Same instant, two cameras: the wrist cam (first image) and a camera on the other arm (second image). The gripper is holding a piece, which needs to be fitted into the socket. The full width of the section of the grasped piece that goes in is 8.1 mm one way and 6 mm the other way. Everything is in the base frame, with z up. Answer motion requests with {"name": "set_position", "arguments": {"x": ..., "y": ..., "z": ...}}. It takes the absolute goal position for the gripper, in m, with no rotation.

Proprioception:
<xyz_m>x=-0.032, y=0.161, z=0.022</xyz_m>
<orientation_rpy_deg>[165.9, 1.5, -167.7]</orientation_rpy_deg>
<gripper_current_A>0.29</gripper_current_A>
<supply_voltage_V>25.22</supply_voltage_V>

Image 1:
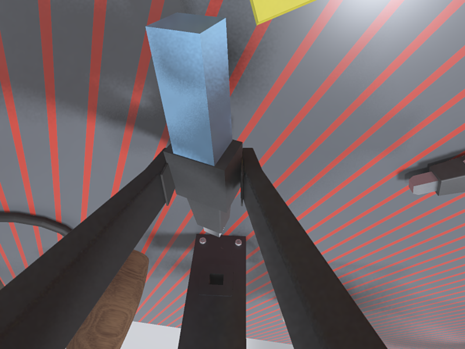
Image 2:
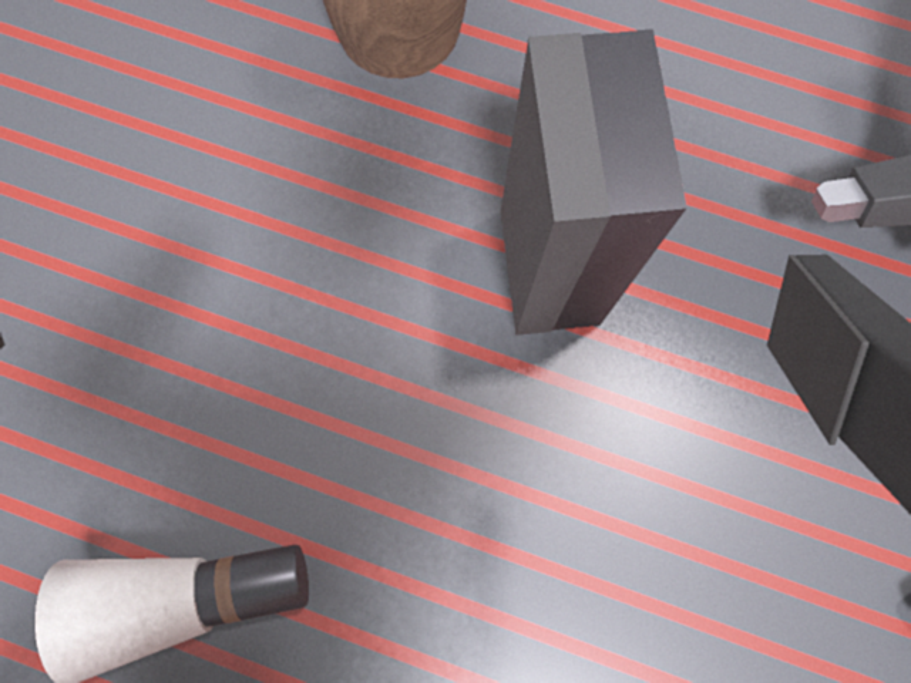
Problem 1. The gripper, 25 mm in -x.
{"name": "set_position", "arguments": {"x": -0.057, "y": 0.161, "z": 0.022}}
